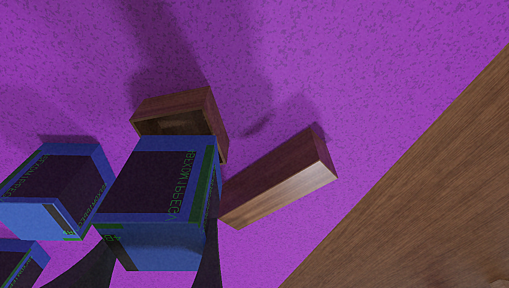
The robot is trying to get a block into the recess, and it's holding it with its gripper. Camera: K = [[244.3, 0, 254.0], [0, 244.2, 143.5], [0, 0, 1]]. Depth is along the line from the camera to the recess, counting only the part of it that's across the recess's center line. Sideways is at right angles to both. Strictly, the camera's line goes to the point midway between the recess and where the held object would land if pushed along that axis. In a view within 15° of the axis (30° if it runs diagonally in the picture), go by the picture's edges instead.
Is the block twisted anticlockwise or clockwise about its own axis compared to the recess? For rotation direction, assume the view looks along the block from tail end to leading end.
clockwise

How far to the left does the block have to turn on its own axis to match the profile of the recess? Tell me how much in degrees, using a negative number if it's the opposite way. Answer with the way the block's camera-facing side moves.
12.1

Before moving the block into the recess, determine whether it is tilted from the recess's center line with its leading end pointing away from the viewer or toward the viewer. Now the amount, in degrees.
0.0 deg

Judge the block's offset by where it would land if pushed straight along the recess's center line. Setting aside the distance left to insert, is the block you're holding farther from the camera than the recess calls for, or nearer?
Farther

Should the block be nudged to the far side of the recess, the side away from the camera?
No

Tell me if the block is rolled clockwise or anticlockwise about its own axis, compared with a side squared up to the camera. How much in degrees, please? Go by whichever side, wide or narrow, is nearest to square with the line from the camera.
anticlockwise, 22.3 deg

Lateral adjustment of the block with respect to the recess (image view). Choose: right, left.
Left

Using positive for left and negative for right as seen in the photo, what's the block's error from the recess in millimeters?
-7.2 mm
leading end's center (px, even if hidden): [185, 161]
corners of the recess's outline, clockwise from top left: [133, 122], [201, 109], [223, 162], [164, 172]
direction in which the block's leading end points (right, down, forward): [0.00, -0.63, 0.78]
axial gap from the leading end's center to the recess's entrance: 11.0 mm
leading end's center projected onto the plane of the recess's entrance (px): [189, 151]
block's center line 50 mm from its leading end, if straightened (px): [165, 223]
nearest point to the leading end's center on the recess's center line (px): [177, 153]
